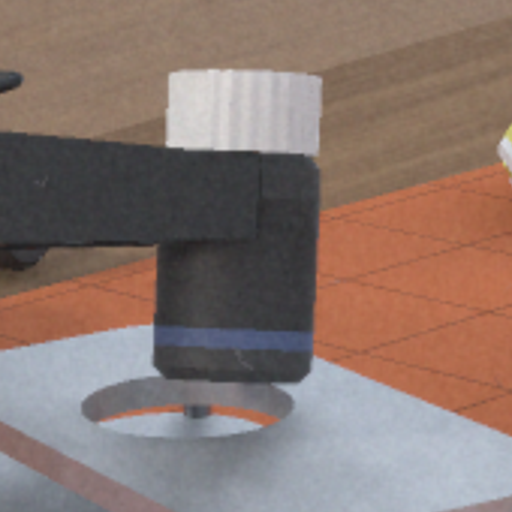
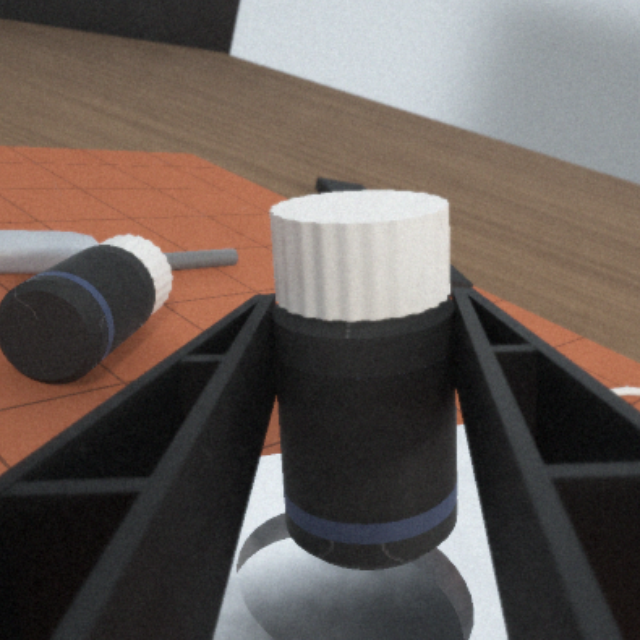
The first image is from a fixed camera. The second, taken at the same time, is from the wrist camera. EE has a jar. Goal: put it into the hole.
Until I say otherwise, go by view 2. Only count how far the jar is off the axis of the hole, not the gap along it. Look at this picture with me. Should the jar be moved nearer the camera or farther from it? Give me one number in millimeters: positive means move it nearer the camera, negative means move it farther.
+7.1 mm
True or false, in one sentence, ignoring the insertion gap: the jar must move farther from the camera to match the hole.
False, it must not move farther from the camera.
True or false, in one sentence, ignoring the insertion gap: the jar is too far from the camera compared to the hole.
True, it is too far from the camera.
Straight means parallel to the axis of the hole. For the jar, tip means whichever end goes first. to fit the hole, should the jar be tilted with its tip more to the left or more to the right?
left
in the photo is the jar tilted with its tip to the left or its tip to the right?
right
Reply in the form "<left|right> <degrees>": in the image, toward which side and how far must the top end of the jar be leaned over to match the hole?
right 16
